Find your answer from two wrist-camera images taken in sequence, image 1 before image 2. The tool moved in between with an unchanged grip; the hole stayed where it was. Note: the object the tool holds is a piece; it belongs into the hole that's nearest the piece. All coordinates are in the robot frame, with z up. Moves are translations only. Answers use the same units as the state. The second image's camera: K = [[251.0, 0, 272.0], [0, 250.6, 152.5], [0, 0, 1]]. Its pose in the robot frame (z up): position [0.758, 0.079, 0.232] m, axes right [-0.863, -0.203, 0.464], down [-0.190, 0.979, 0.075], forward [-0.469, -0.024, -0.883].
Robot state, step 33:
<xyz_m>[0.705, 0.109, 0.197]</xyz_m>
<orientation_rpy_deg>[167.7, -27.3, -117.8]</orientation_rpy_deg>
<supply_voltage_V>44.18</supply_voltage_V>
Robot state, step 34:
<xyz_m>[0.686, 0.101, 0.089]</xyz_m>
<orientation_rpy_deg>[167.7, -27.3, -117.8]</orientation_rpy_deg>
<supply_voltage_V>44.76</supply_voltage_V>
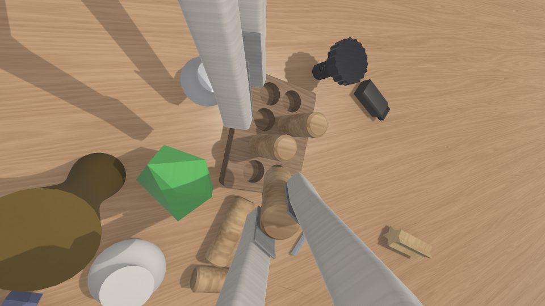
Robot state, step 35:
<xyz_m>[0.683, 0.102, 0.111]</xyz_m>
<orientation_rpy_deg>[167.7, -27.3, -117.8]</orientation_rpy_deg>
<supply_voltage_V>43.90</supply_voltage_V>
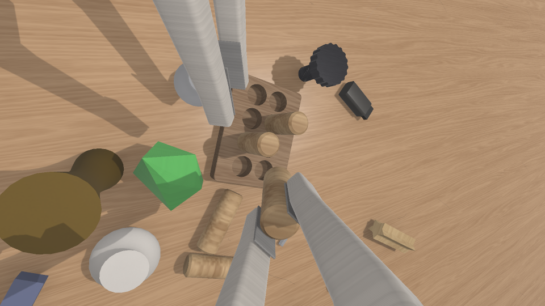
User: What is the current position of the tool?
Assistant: [0.683, 0.102, 0.111]
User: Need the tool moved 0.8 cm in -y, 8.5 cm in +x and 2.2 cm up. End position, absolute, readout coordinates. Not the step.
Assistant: [0.768, 0.094, 0.133]
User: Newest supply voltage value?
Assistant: 43.90 V
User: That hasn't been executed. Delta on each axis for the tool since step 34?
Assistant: [-0.003, 0.001, 0.022]
